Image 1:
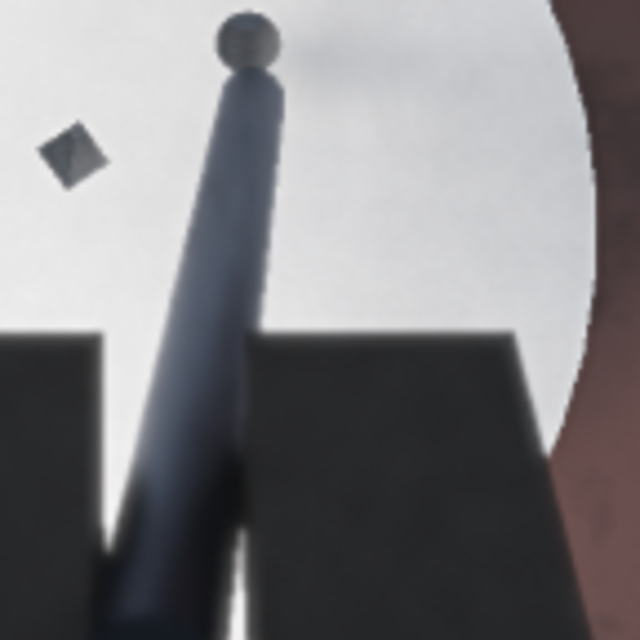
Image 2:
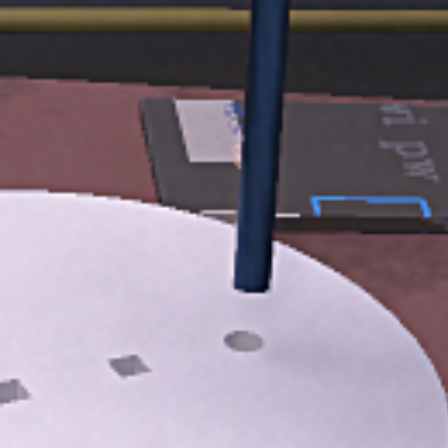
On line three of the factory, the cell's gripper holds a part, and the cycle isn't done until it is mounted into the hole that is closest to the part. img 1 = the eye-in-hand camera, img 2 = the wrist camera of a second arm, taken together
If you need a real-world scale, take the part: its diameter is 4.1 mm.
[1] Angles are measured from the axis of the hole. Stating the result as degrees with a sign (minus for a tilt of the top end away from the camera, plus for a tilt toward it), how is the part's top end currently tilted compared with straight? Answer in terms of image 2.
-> -13°
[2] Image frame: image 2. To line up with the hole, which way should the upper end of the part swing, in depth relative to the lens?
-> Toward the lens
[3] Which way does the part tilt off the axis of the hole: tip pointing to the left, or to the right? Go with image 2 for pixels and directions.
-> Right
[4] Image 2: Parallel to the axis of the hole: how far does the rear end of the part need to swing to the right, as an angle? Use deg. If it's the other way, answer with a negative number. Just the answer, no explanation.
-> 3
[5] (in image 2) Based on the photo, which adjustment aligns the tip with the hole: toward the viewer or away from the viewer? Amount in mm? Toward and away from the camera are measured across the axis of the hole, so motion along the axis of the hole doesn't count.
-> 0.5 mm away
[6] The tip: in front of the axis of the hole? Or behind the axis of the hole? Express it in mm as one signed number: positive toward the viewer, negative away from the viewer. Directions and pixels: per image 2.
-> 0.5
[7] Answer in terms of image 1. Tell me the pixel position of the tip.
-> x=252, y=100
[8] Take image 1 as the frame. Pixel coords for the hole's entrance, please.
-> x=248, y=43
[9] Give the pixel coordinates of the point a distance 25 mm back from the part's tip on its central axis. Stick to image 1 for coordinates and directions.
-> x=231, y=222
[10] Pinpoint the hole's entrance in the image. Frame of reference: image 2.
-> x=243, y=341
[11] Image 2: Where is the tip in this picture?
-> x=251, y=287
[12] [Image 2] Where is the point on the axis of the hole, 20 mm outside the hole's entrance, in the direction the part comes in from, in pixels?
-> x=262, y=178
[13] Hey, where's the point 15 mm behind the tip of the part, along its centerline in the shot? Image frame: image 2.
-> x=260, y=149
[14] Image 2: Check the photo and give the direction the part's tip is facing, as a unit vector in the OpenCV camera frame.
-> [-0.05, 0.91, 0.42]
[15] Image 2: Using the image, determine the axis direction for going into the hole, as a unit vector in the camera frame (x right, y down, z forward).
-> [-0.08, 0.78, 0.62]
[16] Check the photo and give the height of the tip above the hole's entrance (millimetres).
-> 7.2
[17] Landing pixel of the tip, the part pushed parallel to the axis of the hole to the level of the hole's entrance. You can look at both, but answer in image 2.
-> x=245, y=343
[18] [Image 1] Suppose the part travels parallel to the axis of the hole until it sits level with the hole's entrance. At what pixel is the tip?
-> x=251, y=49
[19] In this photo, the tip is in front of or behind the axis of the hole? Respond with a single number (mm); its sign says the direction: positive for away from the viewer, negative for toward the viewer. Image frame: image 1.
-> 0.5
